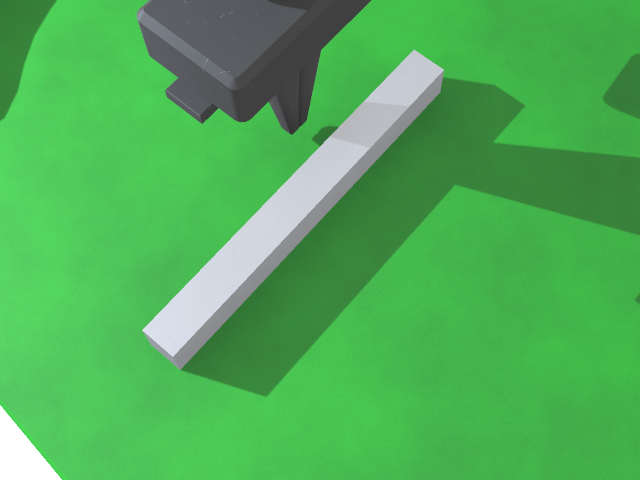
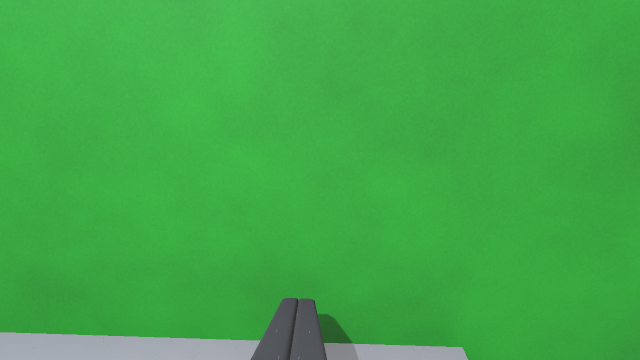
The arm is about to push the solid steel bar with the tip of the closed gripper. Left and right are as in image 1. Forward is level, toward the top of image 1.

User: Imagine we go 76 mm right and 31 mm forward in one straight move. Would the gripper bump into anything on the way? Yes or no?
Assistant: Yes
